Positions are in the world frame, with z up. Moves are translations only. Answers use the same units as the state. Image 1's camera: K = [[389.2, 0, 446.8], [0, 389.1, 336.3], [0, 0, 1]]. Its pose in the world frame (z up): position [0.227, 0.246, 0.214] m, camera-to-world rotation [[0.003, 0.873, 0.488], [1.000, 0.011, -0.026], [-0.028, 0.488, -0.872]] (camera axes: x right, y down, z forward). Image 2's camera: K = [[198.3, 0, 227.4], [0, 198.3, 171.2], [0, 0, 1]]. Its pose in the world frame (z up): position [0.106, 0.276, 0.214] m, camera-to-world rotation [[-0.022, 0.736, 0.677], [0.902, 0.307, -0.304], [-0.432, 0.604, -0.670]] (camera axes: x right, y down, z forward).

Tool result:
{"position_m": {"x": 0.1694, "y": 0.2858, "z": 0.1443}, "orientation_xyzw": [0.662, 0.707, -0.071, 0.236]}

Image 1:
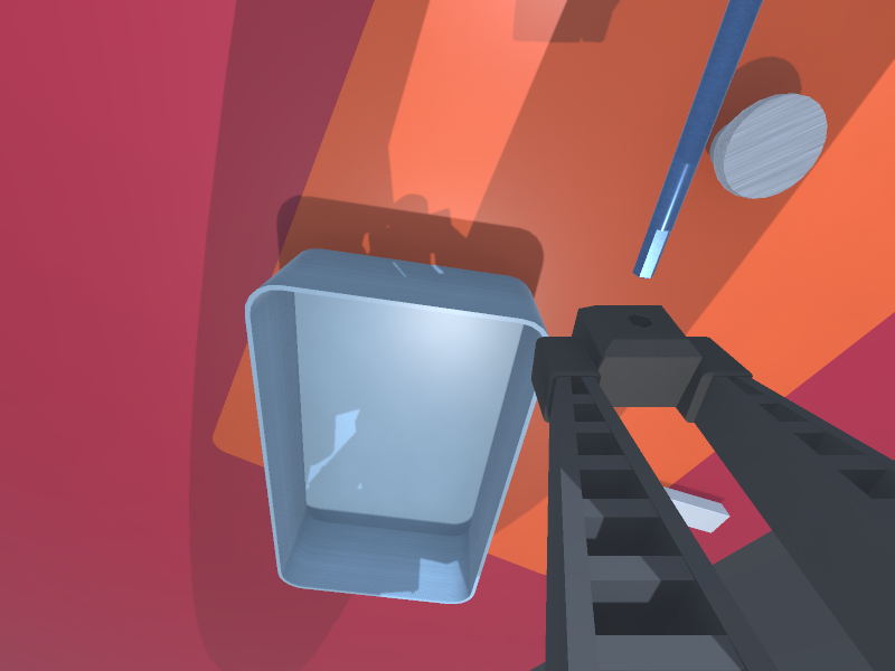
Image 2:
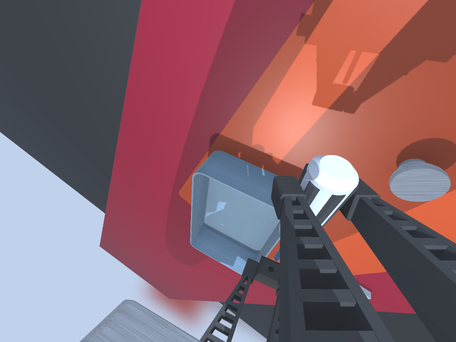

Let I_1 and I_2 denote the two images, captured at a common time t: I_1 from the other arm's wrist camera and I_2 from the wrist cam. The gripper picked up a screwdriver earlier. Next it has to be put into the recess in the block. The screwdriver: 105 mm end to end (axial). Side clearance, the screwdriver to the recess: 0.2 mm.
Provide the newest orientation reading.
[0.662, 0.707, -0.071, 0.236]
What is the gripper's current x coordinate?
0.1694
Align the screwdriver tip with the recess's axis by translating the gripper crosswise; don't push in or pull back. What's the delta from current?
{"x": 0.0010, "y": -0.0010, "z": 0.0069}
